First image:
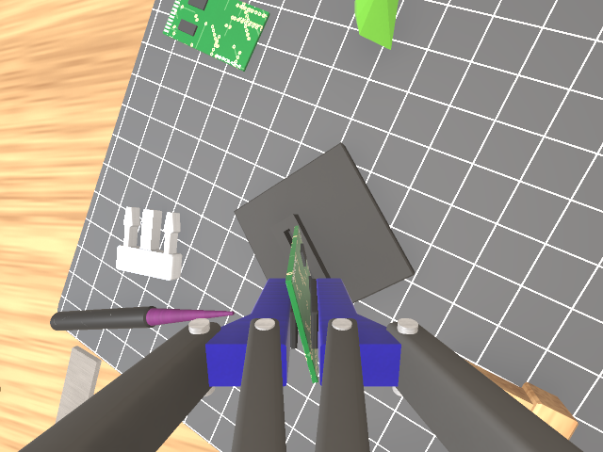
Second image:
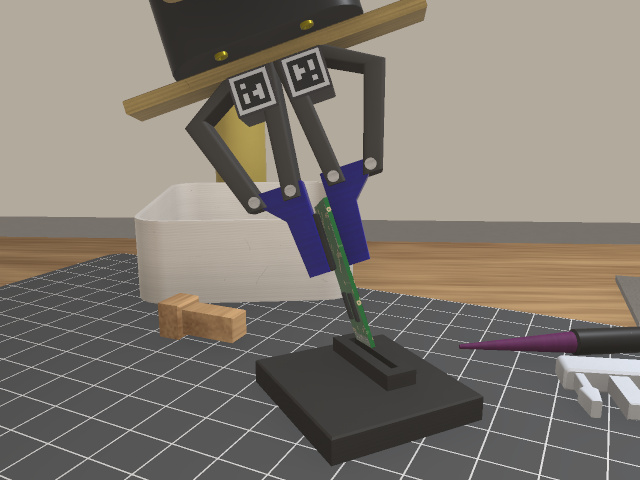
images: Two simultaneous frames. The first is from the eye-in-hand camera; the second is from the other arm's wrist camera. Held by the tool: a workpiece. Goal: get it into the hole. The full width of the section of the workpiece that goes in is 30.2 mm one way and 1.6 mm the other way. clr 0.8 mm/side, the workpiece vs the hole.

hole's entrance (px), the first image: [302, 261]
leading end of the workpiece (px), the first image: [304, 258]
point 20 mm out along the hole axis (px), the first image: [284, 267]
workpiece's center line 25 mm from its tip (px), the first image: [304, 282]
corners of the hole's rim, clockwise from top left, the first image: [283, 231], [289, 228], [321, 292], [315, 295]
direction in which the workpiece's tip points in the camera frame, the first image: [0.00, -0.26, 0.97]
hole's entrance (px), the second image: [372, 352]
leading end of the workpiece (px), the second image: [365, 343]
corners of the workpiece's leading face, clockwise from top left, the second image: [356, 339], [360, 338], [375, 347], [371, 348]
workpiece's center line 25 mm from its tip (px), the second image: [346, 282]
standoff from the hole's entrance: 4.5 mm
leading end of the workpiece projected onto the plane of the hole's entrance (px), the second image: [365, 353]
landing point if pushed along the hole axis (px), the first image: [308, 257]
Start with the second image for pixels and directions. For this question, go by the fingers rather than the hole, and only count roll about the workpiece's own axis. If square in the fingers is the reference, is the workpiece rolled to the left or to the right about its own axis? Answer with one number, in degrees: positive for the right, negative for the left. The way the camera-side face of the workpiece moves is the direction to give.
13
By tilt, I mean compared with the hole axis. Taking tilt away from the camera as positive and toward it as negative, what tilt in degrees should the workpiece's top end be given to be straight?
-13°
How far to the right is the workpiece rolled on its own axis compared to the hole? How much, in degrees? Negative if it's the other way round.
-18
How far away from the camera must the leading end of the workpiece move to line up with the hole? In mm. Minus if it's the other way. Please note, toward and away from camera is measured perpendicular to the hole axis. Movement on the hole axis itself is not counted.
1.9
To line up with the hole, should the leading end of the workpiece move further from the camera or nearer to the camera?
further
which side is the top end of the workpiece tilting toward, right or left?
left
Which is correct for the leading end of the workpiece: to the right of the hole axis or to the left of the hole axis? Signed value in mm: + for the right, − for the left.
-2.7
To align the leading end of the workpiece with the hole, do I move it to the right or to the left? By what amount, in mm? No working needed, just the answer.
right, 2.7 mm
